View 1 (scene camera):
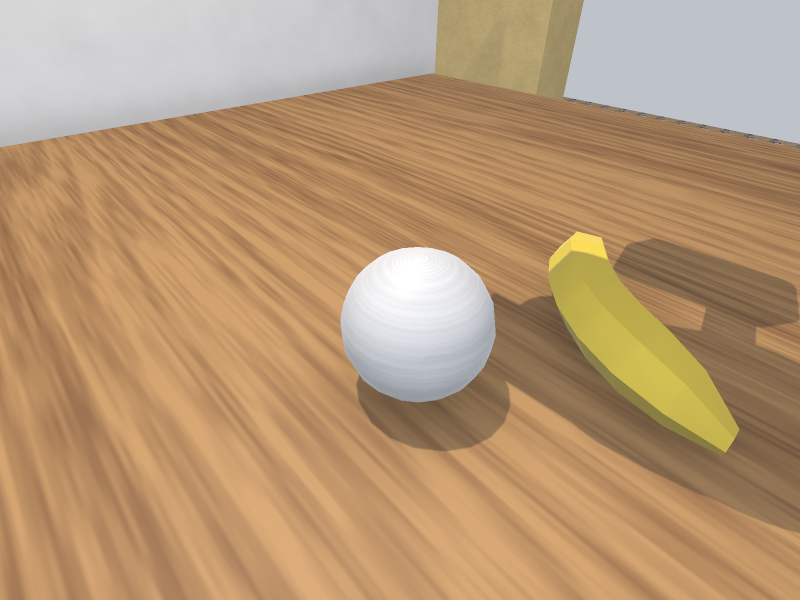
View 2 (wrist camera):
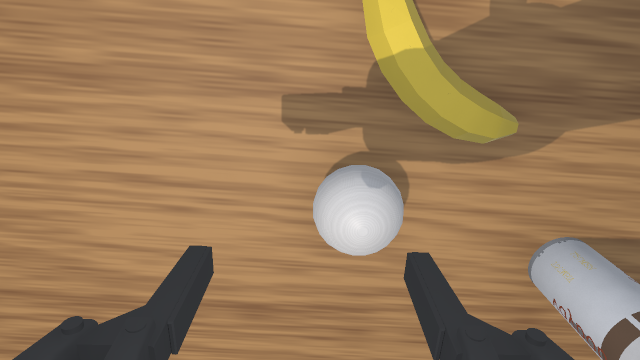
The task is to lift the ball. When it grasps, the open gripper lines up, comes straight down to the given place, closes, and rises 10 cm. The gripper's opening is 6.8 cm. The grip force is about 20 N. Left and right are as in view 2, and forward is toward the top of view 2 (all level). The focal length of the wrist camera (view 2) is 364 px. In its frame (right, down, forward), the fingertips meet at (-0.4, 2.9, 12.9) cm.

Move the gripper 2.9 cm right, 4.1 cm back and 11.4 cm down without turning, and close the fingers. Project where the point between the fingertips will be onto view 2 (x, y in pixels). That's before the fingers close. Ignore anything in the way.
(355, 218)

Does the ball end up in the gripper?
Yes

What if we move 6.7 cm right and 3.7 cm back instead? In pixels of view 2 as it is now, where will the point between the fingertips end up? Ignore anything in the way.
(481, 342)

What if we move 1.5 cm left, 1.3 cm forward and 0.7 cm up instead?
(261, 240)

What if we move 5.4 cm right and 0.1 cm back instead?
(459, 264)

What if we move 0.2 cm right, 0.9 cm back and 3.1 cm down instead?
(315, 239)
